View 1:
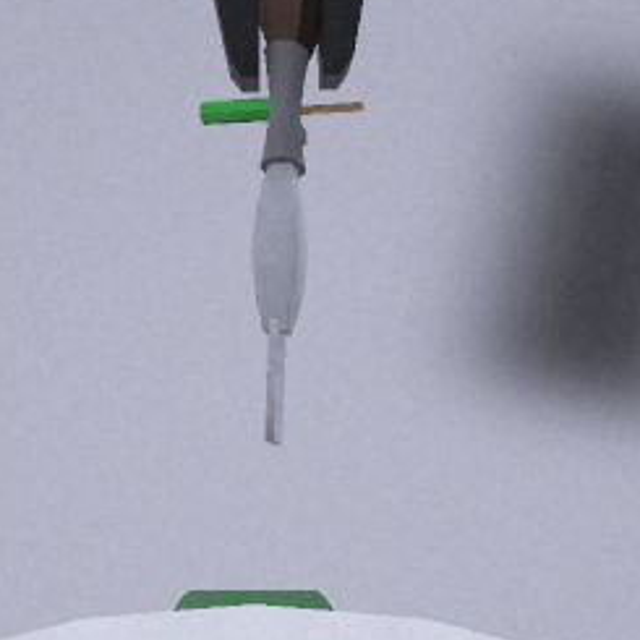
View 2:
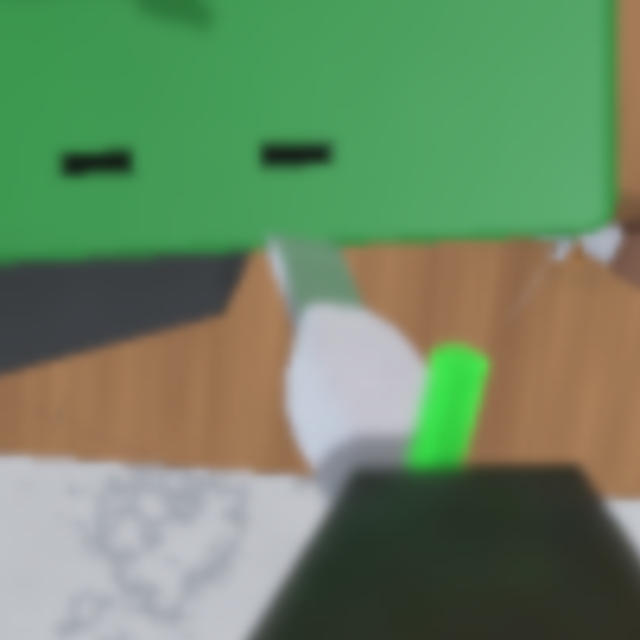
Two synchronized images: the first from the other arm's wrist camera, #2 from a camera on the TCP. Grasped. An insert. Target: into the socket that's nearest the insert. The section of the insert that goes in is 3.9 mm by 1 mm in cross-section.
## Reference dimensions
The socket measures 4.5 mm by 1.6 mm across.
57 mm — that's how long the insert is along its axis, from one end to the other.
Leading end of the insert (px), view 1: (273, 442)
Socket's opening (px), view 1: (276, 607)
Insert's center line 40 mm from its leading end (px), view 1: (286, 76)
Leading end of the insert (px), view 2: (303, 246)
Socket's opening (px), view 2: (295, 154)
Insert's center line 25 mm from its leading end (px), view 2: (373, 435)
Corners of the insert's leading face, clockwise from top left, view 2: (270, 232), (338, 243), (335, 260), (267, 249)
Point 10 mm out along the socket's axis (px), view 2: (300, 207)
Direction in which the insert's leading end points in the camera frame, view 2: [-0.19, -0.48, 0.85]
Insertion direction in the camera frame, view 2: [-0.09, -0.46, 0.88]
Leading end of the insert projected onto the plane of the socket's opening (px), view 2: (294, 149)
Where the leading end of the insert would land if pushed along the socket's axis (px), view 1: (273, 607)

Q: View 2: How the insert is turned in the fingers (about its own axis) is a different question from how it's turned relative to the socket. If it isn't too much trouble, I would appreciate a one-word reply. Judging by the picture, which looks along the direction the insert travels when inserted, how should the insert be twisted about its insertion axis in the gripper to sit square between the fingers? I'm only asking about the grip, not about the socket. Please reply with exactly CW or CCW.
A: CCW

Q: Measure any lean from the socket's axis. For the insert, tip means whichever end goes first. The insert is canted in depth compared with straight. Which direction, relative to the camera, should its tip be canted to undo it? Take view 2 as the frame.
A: Away from the camera

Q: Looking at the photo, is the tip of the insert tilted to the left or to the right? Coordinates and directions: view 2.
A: To the left.

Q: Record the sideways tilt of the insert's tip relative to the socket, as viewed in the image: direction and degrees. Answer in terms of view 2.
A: Left, 6°
